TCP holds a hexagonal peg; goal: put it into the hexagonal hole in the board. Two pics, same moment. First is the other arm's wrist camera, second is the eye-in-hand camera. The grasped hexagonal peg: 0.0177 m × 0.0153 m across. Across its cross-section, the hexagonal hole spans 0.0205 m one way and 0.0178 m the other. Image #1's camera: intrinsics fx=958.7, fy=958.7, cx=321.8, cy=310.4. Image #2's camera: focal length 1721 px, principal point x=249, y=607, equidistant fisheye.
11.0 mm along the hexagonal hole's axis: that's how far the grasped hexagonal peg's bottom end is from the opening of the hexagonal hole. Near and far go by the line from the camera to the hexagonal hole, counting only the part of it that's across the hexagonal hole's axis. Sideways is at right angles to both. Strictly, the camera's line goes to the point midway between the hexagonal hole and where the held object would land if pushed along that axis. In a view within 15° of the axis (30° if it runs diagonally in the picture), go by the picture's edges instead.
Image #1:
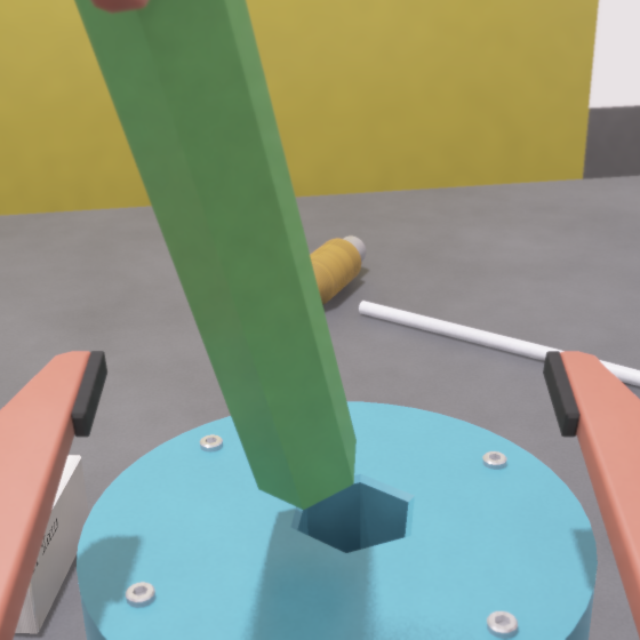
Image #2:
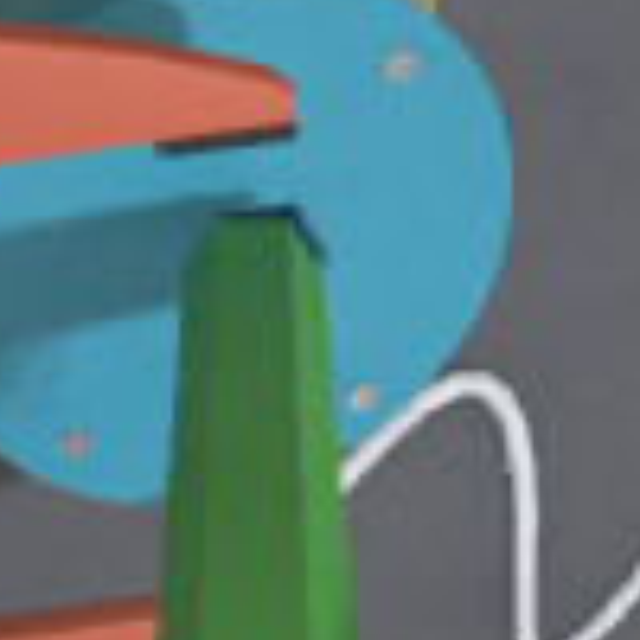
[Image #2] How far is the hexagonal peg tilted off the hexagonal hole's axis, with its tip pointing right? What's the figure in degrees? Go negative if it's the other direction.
13
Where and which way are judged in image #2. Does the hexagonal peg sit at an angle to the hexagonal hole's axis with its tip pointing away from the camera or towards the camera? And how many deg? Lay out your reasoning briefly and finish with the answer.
Tip at x=253, y=273
50 mm back along its center line: x=254, y=475
If it were straight, that would be at x=409, y=514
The difference has a component of 95.0 px towards the camera
At about 6.83 px/mm, that's 95.0 / 6.83 = 13.9 mm
Its tail end leans asin(13.9 / 50) = 16° that way, so its tip points away from the camera
Final answer: 16° away
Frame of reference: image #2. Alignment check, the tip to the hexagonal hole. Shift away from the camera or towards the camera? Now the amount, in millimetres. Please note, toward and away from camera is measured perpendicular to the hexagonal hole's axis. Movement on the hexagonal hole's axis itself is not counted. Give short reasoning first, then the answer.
Image #2: tip at x=253, y=273, hexagonal hole at x=255, y=270
Image #1: tip at x=309, y=467, hexagonal hole at x=354, y=511
Let g be the gap along the axis, d the offset away from image #2's camera, and s the offset to the right in image #2
s ≈ -0.5 mm
In image #2 it looks 0.2 mm out along the axis: 0.6 g + 0.8 d = 0.2
In image #1 it looks -7.2 mm across the axis (right is positive): 0.91 d - 0.42 s = -7.2
Solving: g = 11.2 mm, d = -8.1 mm
Final answer: 8.1 mm away
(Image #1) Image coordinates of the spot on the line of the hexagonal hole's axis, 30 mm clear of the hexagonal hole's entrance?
x=353, y=350
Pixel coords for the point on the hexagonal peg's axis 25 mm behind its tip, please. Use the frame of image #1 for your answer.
x=275, y=359
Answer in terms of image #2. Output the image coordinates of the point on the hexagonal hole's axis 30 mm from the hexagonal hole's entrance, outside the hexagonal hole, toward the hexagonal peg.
x=337, y=394
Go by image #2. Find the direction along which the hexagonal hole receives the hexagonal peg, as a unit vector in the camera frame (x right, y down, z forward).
[-0.33, -0.65, 0.68]
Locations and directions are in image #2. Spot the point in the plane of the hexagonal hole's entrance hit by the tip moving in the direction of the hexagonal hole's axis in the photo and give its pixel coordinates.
x=225, y=231
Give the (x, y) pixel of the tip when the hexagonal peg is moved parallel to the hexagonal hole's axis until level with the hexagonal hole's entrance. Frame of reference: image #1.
x=310, y=524
